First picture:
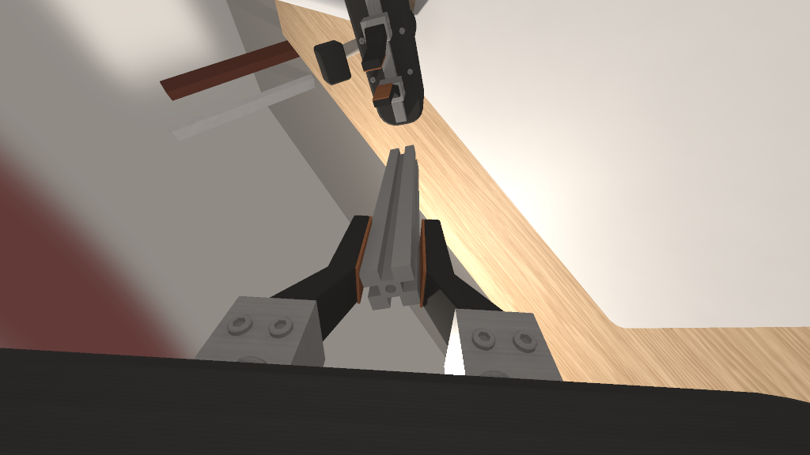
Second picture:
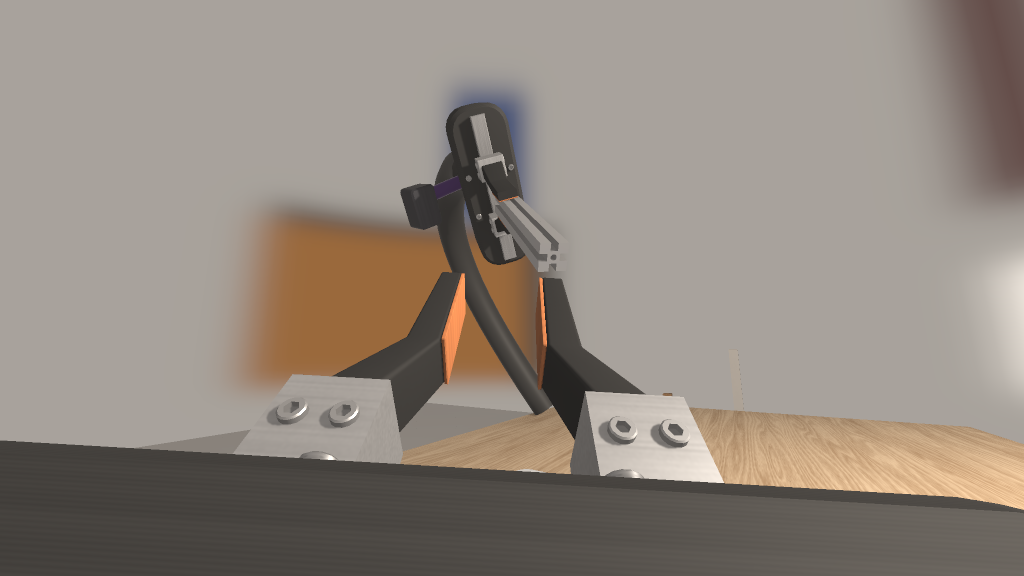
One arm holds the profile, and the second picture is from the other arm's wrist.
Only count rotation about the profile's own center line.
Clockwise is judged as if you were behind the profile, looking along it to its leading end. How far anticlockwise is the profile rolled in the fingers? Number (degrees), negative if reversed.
15
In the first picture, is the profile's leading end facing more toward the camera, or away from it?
Away
